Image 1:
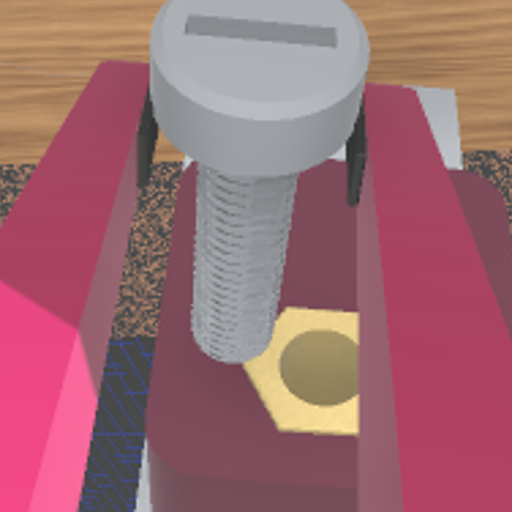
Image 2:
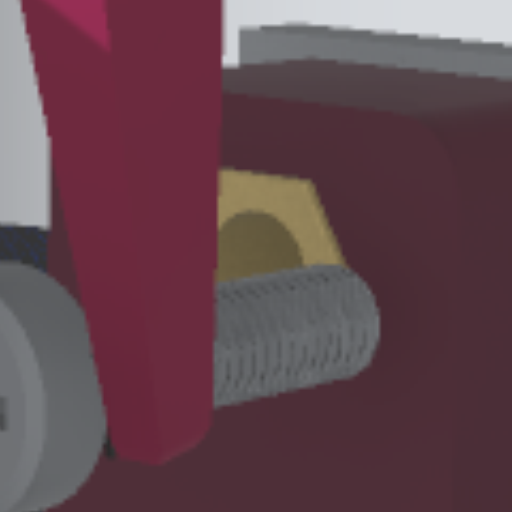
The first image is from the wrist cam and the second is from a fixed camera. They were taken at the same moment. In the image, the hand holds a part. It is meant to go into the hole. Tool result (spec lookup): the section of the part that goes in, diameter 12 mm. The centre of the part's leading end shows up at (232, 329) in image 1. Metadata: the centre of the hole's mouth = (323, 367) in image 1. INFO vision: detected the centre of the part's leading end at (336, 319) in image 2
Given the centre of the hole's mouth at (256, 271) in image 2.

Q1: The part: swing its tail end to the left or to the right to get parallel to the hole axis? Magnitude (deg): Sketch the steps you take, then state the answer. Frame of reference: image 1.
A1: Tip at (232, 329)
50 mm back along its center line: (256, 82)
If it were straight, that would be at (253, 86)
The difference has a component of 2.0 px to the right
At about 9.31 px/mm, that's 2.0 / 9.31 = 0.2 mm
Its tail end leans asin(0.2 / 50) = 0° that way
So: 0°
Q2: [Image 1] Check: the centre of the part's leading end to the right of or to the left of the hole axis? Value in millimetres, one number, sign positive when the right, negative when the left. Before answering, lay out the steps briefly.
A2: Tip at (232, 329), hole at (323, 367)
Gap along the axis ≈ 3.8 mm
Pushed straight in, it lands at (231, 343)
Its miss has a component of 94.5 px to the left
Scale that way ≈ 6.85 px/mm
Offset = 94.5 / 6.85 = 13.8 mm
So: -13.8
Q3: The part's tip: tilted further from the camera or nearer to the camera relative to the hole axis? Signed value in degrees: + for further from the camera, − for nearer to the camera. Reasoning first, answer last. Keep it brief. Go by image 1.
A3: If it were straight, the part would be seen about 31° from end-on
It's seen about 32° from end-on
Its tail end leans 32 - 31 = 1° further from the camera, so its tip points nearer to the camera
So: -1
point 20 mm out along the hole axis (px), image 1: (341, 292)
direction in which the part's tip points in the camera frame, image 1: [-0.06, 0.74, 0.67]
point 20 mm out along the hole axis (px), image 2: (132, 292)
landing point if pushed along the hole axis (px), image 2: (359, 315)
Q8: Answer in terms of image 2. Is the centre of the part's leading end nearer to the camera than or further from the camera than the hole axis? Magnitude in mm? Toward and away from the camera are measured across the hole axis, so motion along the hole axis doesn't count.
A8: nearer, 12.4 mm
